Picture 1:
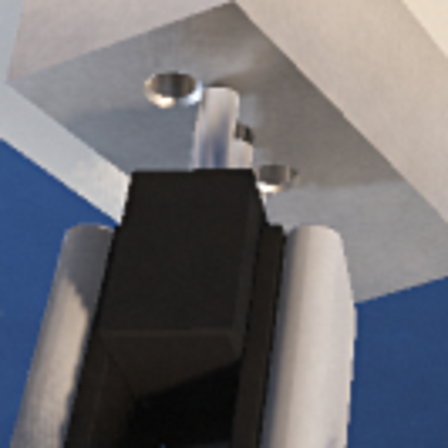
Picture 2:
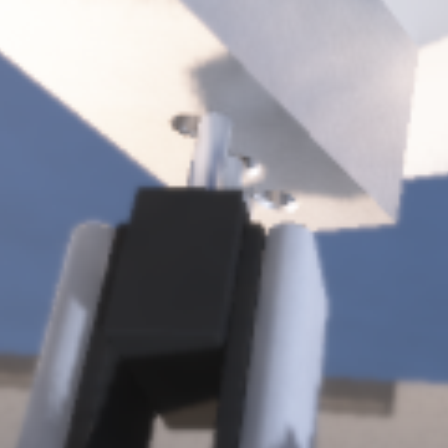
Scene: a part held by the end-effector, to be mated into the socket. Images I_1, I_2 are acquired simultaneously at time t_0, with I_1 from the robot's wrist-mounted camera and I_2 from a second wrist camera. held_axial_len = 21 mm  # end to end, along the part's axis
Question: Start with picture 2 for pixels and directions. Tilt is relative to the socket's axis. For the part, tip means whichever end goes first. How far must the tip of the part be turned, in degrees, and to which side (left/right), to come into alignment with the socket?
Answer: 4 degrees, right

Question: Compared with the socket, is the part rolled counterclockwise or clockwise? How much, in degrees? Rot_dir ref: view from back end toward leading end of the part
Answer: clockwise, 23°

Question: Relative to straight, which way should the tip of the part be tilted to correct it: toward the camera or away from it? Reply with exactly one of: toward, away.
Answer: toward

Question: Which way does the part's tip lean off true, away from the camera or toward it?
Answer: Away
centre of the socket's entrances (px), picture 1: (226, 136)
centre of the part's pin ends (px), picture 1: (235, 148)
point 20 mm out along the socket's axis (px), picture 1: (209, 370)
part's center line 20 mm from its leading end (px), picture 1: (199, 386)
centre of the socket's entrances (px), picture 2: (237, 165)
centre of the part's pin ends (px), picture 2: (229, 163)
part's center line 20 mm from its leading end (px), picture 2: (191, 372)
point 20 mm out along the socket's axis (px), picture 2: (186, 373)
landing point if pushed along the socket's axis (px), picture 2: (230, 159)
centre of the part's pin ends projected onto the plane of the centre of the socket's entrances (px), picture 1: (235, 144)

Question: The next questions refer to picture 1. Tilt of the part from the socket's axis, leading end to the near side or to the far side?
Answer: near side

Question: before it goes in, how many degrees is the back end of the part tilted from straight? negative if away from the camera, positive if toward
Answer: -2°
